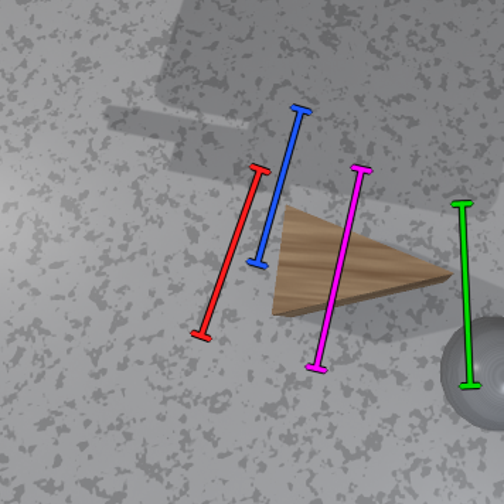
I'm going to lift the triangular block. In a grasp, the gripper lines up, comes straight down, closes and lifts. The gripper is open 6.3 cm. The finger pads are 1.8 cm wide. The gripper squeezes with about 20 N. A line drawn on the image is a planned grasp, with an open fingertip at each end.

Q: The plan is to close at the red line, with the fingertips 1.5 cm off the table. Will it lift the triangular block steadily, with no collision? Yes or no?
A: No
